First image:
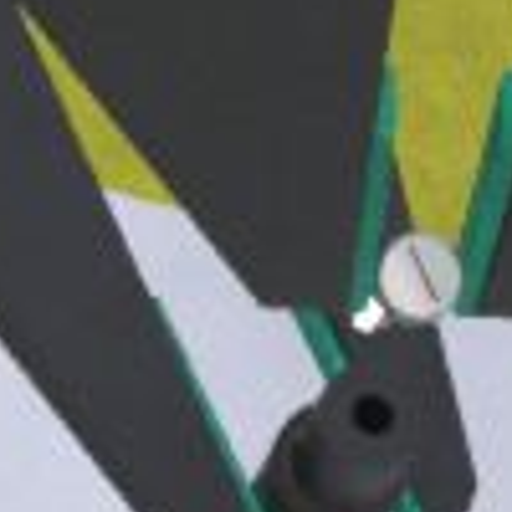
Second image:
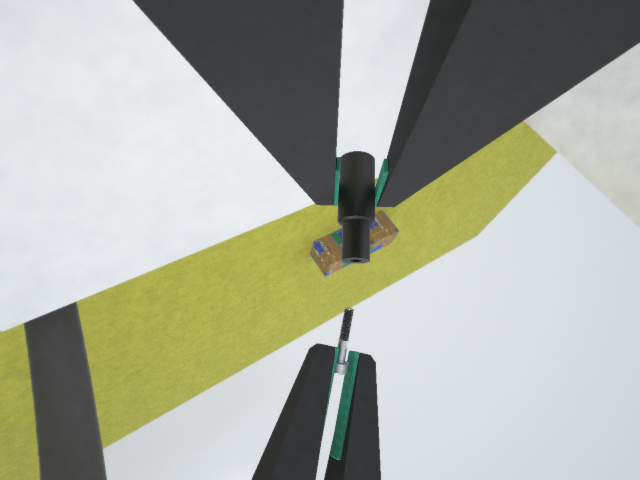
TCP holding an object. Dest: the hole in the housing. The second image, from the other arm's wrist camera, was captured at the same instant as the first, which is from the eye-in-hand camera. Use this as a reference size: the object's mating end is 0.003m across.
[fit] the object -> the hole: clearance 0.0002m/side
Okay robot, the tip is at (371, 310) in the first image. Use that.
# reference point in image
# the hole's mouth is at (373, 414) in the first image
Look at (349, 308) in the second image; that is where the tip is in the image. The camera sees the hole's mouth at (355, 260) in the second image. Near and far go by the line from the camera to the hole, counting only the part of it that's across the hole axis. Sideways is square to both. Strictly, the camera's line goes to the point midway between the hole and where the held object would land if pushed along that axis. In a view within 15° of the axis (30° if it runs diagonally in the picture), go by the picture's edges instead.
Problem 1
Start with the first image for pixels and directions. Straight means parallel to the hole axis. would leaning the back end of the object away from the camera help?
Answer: yes
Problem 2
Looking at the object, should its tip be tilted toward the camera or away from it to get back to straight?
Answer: toward
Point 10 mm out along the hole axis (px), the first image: (401, 370)
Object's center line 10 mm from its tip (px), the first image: (396, 293)
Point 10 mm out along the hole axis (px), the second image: (355, 293)
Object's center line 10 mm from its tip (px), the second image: (343, 342)
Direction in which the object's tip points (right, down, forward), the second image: [0.18, -0.98, 0.02]
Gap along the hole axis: 15.0 mm
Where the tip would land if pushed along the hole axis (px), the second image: (350, 257)
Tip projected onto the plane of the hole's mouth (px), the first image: (330, 381)
